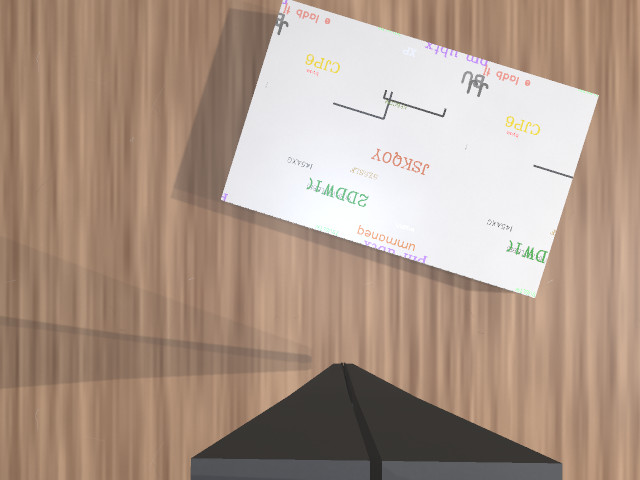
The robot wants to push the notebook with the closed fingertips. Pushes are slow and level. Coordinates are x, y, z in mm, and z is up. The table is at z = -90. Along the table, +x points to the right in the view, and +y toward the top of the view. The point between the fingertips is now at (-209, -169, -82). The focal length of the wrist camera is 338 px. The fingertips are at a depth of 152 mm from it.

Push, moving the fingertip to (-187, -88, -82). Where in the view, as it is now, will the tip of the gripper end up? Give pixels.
(391, 189)

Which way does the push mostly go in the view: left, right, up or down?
up

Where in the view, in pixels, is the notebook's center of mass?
(405, 151)

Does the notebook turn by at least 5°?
No.

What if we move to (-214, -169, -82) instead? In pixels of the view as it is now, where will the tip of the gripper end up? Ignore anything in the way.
(330, 370)

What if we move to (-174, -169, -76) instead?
(424, 376)

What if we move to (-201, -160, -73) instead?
(361, 359)
